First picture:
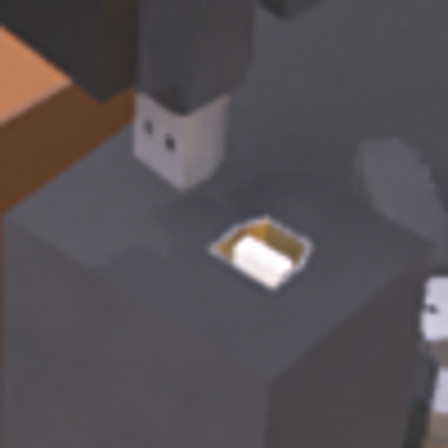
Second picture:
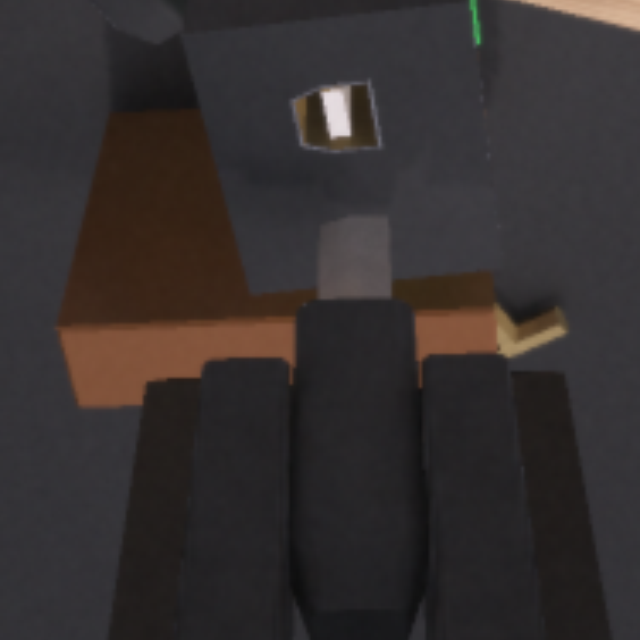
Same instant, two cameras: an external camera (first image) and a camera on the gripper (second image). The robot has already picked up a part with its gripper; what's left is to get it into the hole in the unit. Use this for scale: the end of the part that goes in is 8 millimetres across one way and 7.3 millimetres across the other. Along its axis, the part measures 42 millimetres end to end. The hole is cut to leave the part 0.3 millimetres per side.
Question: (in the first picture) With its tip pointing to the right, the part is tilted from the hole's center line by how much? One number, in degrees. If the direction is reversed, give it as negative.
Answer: +0.6
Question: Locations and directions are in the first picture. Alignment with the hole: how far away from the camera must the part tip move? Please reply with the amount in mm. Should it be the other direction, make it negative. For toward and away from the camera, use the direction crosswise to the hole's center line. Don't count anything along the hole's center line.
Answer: -7.0
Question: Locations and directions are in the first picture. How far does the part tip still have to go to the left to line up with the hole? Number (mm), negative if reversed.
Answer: -10.0
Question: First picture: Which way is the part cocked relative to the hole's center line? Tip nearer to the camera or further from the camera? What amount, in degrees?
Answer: 0.8 degrees further
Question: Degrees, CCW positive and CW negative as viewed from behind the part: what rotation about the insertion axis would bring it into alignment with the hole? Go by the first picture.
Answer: 7.7°
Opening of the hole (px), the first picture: [264, 250]
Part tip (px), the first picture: [182, 160]
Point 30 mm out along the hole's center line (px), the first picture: [285, 37]
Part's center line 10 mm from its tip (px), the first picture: [186, 91]
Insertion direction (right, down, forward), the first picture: [-0.05, 0.73, 0.68]
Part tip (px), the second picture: [354, 242]
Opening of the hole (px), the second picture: [336, 118]
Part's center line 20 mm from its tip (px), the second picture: [356, 400]
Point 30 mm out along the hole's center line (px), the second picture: [329, 349]
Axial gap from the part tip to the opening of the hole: 6.0 mm
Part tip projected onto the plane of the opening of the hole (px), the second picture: [354, 202]
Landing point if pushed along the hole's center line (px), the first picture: [179, 200]
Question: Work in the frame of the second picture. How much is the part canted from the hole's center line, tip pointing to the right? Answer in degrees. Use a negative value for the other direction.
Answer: -1.0
